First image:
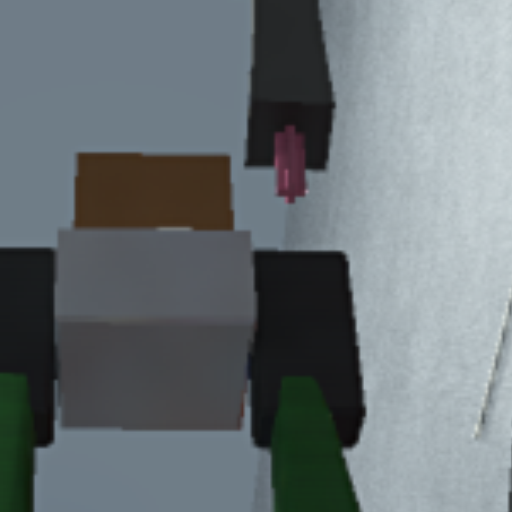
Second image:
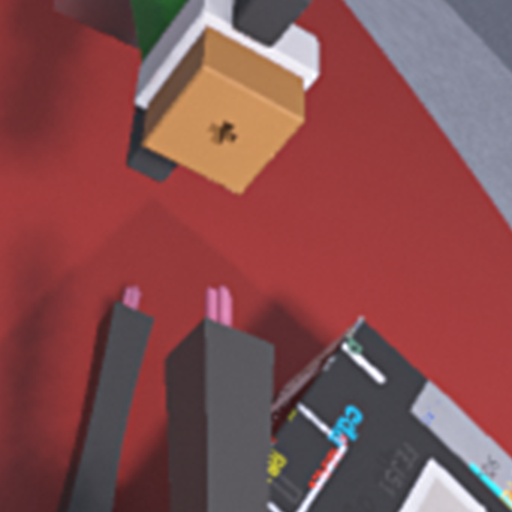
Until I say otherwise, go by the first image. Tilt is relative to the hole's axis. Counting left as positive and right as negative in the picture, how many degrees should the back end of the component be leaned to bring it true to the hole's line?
2.8°

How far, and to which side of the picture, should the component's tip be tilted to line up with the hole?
2.8° to the right

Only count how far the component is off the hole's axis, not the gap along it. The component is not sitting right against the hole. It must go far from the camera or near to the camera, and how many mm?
Near to the camera, by 13 mm.

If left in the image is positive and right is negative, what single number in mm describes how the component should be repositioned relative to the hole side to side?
+16 mm

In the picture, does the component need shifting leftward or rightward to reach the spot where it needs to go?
It needs shifting leftward.

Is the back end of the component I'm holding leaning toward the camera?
No.

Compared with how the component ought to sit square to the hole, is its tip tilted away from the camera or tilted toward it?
Toward it
